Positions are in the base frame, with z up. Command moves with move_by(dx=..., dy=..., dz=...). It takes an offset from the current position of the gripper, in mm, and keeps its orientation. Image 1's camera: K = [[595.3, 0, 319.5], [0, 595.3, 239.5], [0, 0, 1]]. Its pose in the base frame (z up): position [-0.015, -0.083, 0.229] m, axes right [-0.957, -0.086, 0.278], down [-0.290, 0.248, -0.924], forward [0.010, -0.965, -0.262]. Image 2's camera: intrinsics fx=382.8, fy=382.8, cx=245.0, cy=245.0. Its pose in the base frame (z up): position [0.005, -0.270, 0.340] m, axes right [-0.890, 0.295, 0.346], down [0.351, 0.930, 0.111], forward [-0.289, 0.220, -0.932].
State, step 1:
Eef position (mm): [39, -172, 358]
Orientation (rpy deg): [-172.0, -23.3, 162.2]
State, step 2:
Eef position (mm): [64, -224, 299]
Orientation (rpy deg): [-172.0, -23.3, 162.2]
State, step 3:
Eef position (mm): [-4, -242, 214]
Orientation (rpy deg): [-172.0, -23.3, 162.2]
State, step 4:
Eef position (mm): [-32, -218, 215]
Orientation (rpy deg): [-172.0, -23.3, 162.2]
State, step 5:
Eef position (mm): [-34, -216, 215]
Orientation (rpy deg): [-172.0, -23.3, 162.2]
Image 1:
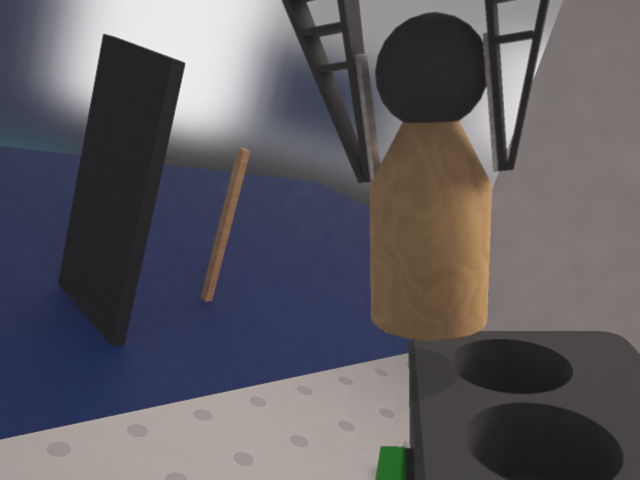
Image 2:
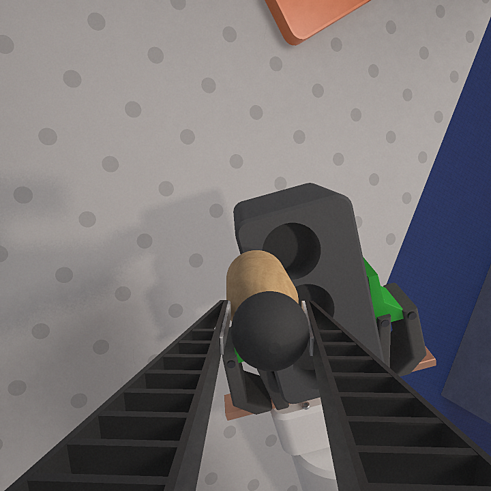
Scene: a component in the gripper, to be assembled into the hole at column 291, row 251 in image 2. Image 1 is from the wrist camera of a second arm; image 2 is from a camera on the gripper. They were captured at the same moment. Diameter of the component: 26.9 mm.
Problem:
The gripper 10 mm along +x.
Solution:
move_by(dx=10, dy=0, dz=0)
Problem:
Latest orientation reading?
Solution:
[-172.0, -23.3, 162.2]
